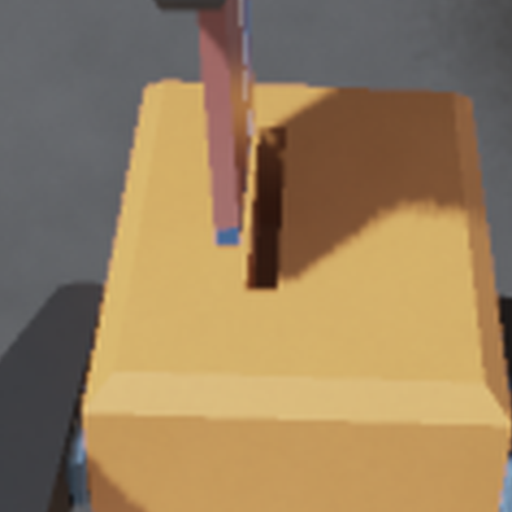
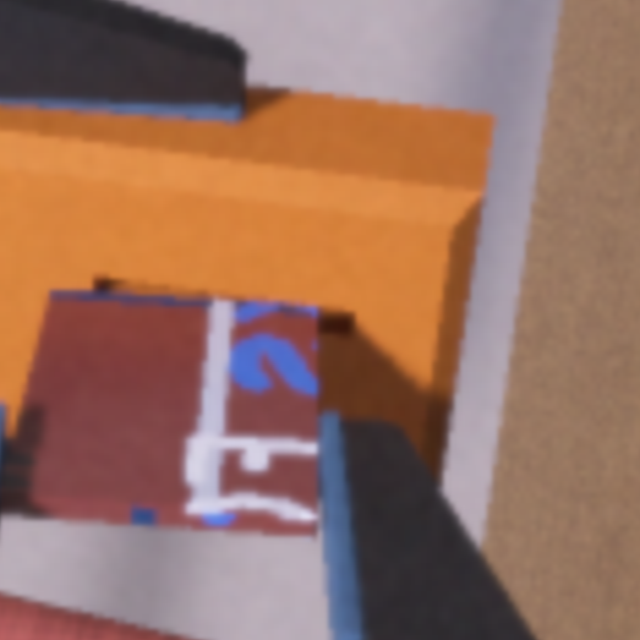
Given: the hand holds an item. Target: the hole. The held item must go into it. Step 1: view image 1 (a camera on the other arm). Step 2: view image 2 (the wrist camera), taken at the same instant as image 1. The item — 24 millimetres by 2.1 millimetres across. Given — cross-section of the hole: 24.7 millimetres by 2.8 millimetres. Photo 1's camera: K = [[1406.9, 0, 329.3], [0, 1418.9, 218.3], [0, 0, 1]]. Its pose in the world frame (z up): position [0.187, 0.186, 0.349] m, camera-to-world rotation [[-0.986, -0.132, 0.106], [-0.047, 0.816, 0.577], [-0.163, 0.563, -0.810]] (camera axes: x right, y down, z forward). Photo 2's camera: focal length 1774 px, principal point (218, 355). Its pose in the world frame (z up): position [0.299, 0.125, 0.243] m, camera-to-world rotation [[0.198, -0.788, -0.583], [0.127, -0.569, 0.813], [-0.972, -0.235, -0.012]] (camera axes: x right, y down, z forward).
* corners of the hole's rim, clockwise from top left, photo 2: (93, 275), (355, 311), (353, 337), (93, 300)
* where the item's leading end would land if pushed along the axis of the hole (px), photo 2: (194, 277)
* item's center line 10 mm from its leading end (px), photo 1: (230, 76)
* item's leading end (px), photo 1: (236, 177)
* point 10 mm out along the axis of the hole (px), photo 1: (268, 115)
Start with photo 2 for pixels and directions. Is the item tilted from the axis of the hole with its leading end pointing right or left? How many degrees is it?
7° left
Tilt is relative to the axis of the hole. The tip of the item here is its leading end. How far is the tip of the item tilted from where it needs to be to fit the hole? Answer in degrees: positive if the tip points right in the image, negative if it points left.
-7°
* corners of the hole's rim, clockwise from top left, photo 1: (258, 126), (286, 127), (277, 291), (245, 290)
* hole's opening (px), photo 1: (267, 203)
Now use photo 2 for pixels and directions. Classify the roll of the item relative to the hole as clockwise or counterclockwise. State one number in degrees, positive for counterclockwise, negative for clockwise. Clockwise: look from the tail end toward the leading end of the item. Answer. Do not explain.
0
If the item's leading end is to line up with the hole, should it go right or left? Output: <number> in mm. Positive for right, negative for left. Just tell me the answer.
3.3
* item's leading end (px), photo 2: (183, 306)
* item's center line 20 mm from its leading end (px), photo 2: (168, 428)
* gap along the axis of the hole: 5.0 mm
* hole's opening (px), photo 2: (222, 306)
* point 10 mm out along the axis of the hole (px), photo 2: (201, 366)
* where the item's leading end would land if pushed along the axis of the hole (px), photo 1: (237, 220)
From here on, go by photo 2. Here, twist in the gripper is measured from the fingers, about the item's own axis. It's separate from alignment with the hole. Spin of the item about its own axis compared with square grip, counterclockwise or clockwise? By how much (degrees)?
0°
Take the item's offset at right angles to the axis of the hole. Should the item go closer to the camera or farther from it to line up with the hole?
Farther
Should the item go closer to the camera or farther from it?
Farther
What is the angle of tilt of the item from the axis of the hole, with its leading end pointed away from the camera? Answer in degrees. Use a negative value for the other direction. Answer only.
5
